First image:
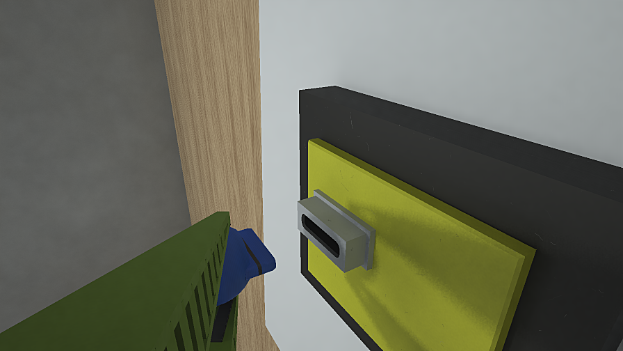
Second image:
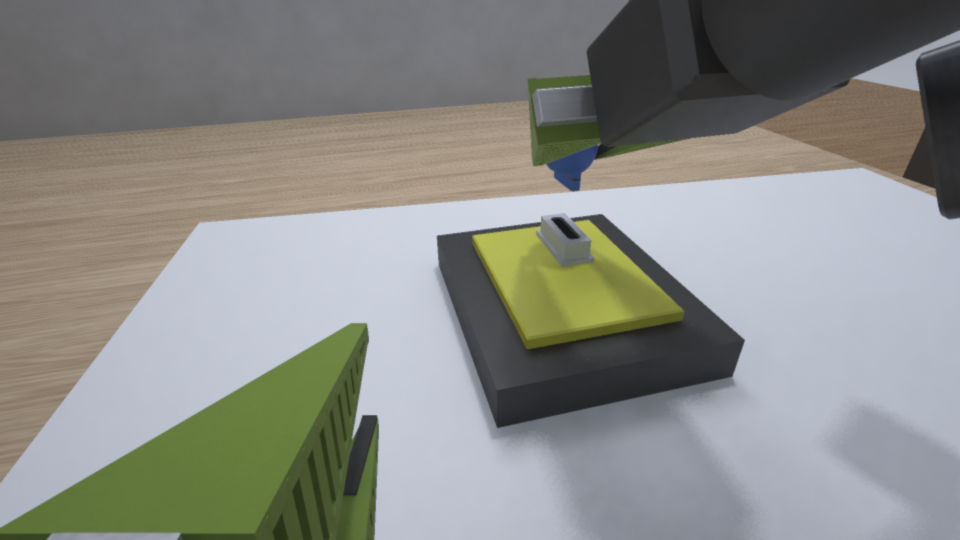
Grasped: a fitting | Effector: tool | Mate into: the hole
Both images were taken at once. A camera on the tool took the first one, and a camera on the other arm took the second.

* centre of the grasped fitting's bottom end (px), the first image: (262, 247)
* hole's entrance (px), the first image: (319, 234)
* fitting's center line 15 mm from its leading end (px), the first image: (226, 258)
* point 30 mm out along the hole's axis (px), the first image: (254, 258)
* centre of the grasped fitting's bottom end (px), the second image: (566, 183)
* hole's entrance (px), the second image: (565, 227)
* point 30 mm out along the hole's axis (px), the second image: (569, 177)
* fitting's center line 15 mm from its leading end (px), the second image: (568, 157)
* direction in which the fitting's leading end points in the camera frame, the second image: [0.02, 0.87, 0.49]
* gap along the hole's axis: 25 mm
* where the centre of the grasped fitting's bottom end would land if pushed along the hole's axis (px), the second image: (563, 224)
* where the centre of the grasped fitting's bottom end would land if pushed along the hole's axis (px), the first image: (313, 228)
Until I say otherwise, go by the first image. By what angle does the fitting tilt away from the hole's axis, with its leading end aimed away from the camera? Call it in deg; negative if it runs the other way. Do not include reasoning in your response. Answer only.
-1.3
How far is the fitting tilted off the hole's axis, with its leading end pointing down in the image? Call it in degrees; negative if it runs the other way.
+1.7
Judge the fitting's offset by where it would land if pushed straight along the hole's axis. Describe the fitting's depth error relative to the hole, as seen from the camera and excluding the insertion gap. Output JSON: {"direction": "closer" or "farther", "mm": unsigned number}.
{"direction": "farther", "mm": 3}
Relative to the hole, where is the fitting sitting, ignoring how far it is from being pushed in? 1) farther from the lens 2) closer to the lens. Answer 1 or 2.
1
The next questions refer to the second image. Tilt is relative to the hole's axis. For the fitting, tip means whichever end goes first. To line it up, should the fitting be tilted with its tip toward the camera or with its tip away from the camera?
Tilt it 2.0° with its tip away from the camera.
